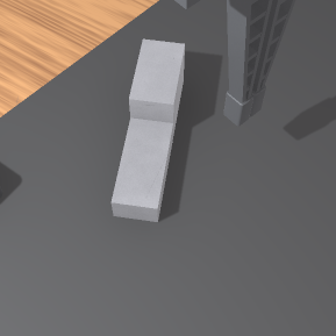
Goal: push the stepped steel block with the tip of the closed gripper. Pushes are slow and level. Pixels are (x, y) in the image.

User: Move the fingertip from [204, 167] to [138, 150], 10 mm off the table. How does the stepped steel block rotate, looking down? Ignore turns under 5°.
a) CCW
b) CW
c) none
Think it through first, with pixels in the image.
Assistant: In the image, it goes mostly left.
The center of mass is at [152, 118]. Projected to the push's height, it's at [153, 122].
The push's line passes below the center of mass.
Pushing left, below the center of mass, turns it clockwise.
Answer: b
